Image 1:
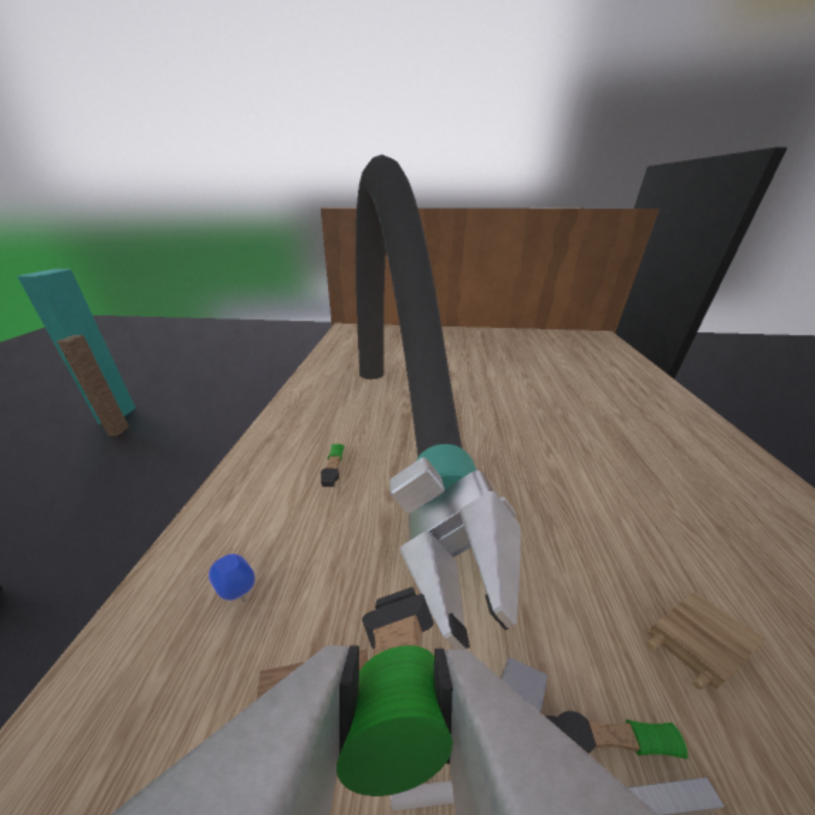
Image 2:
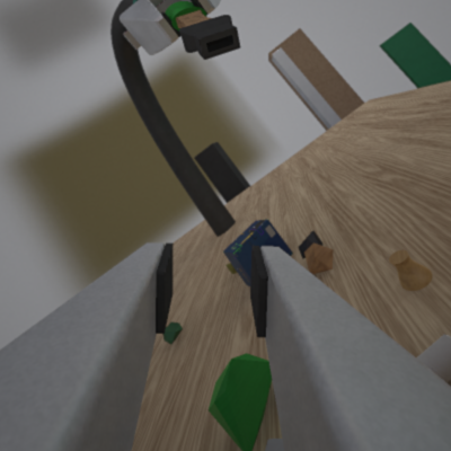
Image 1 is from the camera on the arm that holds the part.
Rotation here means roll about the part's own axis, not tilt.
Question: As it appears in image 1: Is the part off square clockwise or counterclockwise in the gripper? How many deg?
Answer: Counterclockwise, 21°
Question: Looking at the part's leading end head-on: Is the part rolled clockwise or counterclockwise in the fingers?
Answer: Clockwise
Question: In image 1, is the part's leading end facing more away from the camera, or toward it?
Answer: Away
